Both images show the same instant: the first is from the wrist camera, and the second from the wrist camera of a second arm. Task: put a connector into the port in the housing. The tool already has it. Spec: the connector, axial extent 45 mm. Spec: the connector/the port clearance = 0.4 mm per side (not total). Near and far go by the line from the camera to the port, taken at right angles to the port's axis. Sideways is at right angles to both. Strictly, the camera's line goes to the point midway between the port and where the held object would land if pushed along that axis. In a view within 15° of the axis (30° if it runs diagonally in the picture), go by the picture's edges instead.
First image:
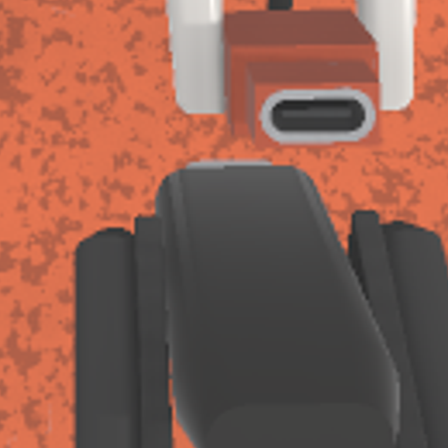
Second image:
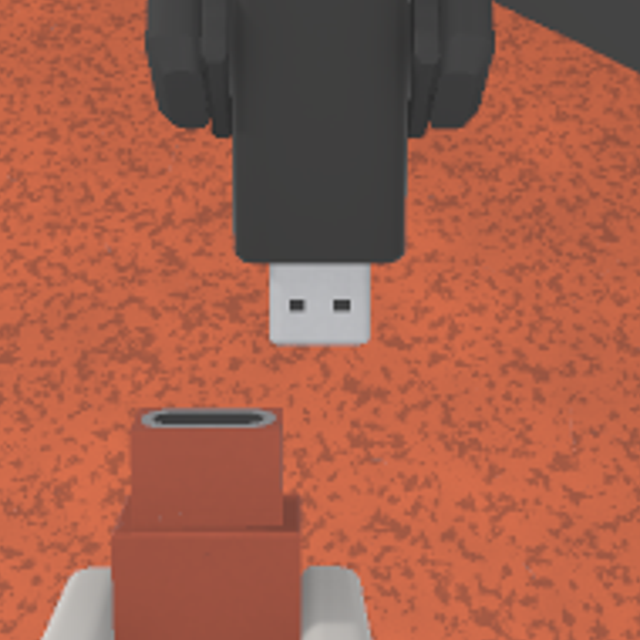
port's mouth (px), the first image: (317, 115)
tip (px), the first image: (229, 173)
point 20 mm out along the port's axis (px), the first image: (357, 192)
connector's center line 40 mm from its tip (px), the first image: (288, 402)
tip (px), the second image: (319, 342)
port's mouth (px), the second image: (208, 418)
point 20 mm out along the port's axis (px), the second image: (204, 170)
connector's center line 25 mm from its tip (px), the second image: (320, 32)
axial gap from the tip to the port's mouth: 6 mm
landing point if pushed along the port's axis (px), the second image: (319, 406)
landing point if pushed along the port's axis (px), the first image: (223, 152)

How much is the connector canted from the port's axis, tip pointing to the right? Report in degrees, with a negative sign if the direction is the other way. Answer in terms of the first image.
0

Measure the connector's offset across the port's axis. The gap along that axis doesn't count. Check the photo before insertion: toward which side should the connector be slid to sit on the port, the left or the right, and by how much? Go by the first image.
The right, 10 mm

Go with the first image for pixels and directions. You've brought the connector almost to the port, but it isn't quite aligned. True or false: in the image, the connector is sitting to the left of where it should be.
True

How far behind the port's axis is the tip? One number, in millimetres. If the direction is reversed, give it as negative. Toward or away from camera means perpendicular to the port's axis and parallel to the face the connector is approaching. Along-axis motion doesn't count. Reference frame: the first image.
0
